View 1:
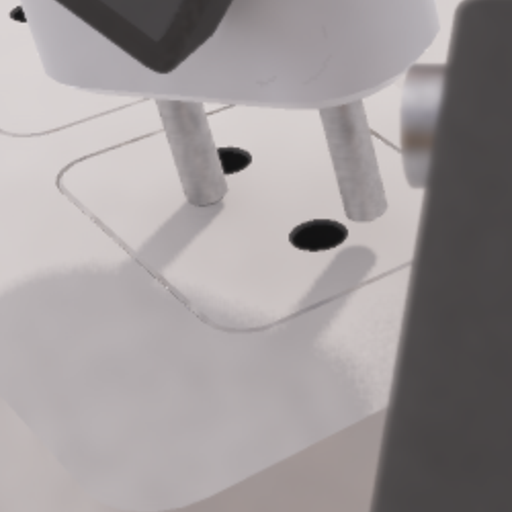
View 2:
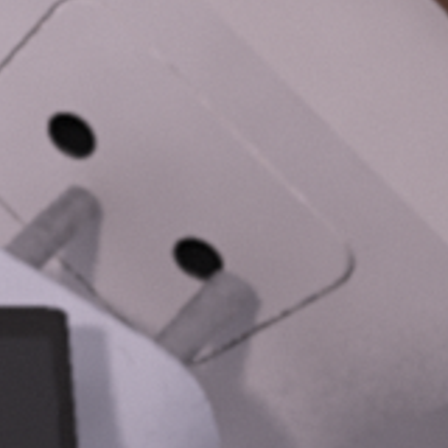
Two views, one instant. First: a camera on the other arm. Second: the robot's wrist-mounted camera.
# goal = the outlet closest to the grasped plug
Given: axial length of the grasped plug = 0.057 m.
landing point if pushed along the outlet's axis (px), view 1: (288, 218)
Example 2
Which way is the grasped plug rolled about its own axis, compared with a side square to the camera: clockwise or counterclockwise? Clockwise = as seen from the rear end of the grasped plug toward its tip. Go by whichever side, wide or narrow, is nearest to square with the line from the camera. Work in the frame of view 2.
counterclockwise
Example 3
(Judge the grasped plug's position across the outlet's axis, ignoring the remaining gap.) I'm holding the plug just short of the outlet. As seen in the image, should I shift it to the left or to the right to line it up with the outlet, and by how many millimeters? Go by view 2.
To the left, 4.6 mm
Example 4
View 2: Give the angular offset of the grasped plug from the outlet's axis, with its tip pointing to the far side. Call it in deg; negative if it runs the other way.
-5
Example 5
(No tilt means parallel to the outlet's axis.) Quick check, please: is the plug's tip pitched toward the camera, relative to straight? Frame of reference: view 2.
Yes
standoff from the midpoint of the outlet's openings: 1.6 mm
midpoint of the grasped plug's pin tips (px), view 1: (286, 205)
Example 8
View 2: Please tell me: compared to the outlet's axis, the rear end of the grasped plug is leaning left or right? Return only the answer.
left
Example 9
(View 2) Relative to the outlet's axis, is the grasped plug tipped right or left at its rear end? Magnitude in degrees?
left, 6 degrees
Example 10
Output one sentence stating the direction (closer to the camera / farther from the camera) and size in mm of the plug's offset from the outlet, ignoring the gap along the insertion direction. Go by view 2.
The plug is 1.6 mm farther from the camera.
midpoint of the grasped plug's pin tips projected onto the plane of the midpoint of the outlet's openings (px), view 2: (163, 232)
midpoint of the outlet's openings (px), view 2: (135, 197)
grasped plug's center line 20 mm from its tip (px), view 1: (239, 36)
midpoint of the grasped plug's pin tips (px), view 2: (156, 240)
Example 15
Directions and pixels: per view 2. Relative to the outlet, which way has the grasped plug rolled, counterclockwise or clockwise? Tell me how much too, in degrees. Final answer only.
counterclockwise, 29 degrees
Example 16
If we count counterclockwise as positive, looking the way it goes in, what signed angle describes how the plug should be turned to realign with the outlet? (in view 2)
-29°
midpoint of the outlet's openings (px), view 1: (269, 196)
